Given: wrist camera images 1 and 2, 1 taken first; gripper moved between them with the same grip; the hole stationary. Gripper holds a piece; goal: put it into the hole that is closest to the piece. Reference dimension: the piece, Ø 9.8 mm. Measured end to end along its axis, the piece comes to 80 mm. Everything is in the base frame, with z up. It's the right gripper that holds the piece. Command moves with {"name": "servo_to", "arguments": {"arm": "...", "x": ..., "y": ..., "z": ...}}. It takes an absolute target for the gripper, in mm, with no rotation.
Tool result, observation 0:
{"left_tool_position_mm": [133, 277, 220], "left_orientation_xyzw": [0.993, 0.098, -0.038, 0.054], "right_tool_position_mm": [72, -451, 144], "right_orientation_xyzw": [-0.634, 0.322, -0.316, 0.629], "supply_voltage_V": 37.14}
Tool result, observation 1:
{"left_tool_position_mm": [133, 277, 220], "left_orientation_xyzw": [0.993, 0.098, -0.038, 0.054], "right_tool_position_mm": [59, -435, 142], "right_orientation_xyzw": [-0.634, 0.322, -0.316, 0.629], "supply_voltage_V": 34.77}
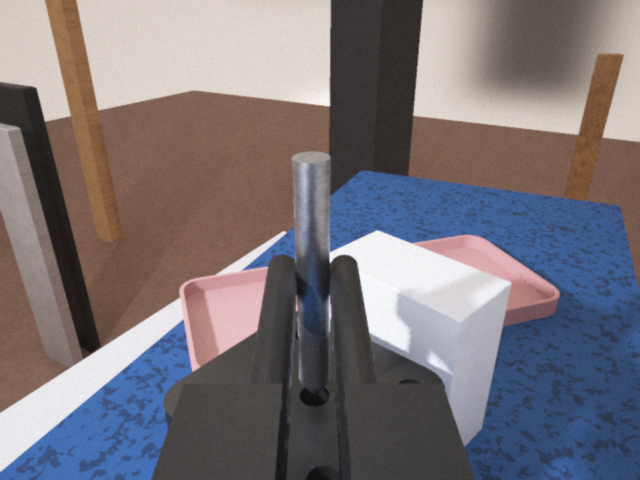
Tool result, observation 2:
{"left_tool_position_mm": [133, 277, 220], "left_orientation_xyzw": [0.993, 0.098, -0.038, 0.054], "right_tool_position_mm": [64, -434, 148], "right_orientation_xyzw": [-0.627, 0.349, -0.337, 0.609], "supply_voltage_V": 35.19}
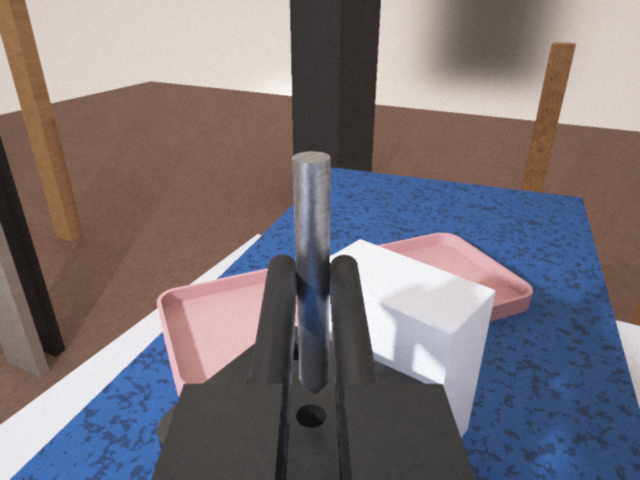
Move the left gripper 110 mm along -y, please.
{"name": "servo_to", "arguments": {"arm": "left", "x": 133, "y": 167, "z": 220}}

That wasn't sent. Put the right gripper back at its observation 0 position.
{"name": "servo_to", "arguments": {"arm": "right", "x": 72, "y": -451, "z": 144}}
